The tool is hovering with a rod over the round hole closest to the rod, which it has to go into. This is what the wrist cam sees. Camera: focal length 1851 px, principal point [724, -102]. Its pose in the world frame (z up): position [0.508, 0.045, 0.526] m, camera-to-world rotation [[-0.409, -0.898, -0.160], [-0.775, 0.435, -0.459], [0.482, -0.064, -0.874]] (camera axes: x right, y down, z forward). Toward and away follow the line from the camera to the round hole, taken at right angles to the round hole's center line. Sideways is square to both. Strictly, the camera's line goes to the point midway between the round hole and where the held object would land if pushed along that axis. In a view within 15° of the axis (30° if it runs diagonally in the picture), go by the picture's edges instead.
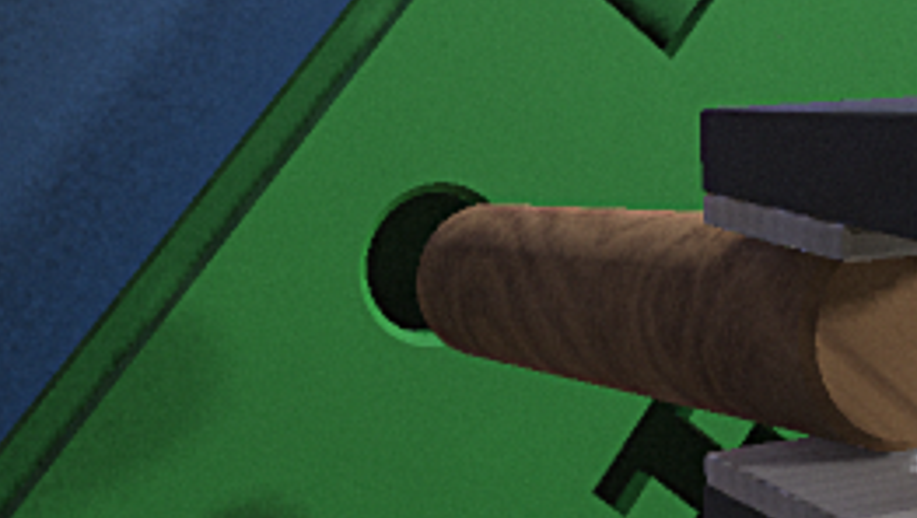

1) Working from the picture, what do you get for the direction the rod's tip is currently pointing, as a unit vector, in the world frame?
[-0.06, 0.03, -1.00]

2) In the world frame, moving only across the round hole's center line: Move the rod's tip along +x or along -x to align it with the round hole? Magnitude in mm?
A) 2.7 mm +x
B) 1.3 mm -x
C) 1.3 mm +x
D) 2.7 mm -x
D

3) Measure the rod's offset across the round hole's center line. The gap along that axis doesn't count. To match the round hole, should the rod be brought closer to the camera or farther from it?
Farther

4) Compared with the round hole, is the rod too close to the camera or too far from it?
Too close

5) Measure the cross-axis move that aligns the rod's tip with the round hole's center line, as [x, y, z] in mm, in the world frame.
[-2.7, -2.5, 0.0]

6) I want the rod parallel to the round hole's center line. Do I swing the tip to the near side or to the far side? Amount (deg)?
1.4 deg to the near side

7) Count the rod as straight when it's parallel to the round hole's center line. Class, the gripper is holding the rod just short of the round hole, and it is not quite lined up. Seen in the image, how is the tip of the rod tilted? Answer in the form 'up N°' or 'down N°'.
down 3.5°

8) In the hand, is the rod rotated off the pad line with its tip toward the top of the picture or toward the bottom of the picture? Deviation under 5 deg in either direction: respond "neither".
down
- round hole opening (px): [437, 264]
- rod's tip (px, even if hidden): [485, 279]
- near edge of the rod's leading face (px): [425, 260]
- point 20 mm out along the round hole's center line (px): [498, 283]
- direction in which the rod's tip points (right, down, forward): [-0.48, 0.13, 0.87]
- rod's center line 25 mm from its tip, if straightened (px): [578, 308]
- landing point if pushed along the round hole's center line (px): [411, 256]
